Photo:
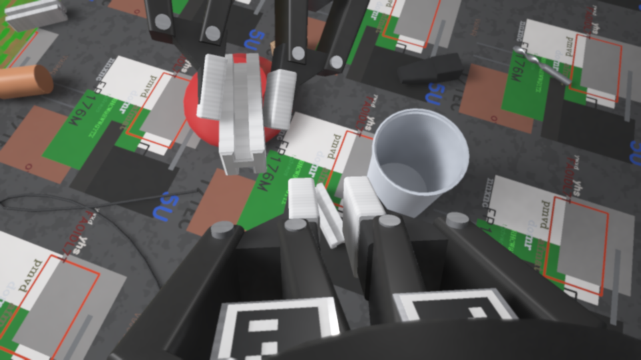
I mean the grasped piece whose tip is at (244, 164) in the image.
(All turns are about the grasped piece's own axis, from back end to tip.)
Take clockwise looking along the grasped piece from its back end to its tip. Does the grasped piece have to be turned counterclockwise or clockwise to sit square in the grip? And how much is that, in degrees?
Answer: counterclockwise, 18 degrees
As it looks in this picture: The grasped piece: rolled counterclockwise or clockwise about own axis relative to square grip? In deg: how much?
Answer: counterclockwise, 18 degrees
